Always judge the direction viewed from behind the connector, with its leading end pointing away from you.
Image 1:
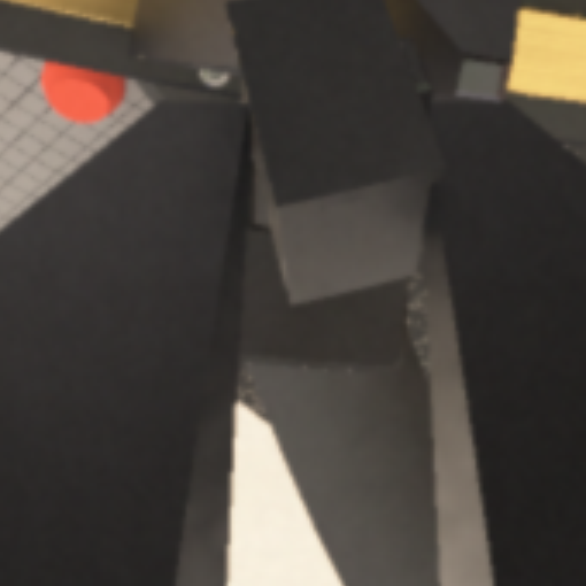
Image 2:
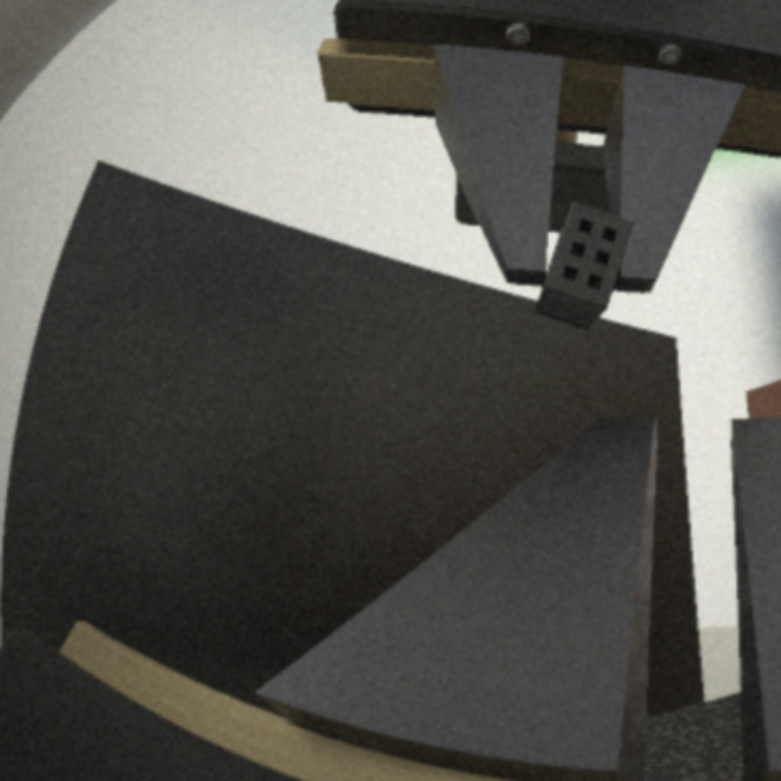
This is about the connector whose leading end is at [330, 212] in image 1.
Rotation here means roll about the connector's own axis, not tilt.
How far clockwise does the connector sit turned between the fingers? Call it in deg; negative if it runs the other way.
-15
